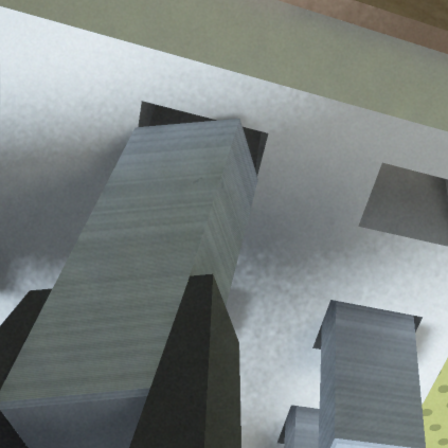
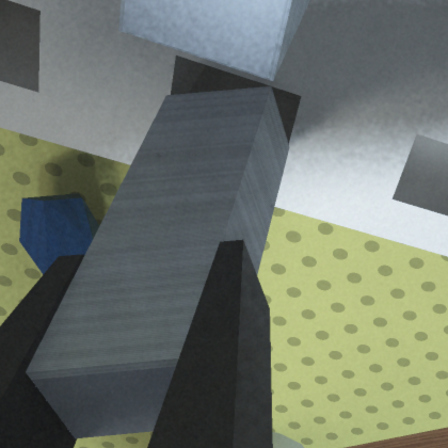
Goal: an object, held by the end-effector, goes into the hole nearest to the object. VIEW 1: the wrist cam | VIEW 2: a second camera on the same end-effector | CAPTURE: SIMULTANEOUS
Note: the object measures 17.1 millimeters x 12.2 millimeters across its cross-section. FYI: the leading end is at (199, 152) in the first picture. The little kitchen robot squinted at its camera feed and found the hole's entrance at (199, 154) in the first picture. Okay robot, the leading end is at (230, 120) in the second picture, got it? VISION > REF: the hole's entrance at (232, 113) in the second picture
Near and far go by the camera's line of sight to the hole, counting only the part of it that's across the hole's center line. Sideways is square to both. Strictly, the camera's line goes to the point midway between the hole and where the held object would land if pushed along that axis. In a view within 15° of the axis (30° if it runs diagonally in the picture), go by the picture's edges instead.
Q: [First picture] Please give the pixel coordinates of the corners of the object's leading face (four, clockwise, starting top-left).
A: (141, 128), (237, 120), (254, 175), (162, 183)
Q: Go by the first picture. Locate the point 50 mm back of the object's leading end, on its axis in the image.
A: (116, 375)
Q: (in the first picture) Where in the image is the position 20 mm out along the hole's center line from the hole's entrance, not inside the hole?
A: (181, 227)
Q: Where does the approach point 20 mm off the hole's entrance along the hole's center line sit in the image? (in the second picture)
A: (197, 182)
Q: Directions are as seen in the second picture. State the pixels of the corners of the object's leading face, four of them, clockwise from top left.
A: (172, 96), (269, 87), (285, 143), (194, 151)
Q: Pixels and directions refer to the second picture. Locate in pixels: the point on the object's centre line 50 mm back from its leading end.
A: (147, 345)
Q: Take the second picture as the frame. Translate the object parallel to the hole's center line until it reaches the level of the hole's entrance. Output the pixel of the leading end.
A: (231, 118)
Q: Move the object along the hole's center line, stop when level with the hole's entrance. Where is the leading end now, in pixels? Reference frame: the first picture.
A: (199, 150)
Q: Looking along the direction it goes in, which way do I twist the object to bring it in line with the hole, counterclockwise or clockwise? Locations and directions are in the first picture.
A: Twist it 25° clockwise.
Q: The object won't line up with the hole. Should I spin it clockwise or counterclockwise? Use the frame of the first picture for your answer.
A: Spin it 25° clockwise.
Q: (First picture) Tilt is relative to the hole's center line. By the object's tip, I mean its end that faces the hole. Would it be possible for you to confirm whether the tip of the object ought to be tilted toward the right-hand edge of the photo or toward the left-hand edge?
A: It ought to be tilted toward the left-hand edge.
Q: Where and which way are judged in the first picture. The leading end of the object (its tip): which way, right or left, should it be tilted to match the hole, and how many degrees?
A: Left, 4°
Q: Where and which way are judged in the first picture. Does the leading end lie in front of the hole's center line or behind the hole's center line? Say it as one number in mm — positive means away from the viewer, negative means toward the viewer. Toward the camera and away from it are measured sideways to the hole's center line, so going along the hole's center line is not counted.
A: -0.9
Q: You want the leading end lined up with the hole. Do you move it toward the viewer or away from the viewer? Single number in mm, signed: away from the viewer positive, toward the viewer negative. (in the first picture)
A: 0.9
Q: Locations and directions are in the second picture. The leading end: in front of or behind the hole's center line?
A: Behind
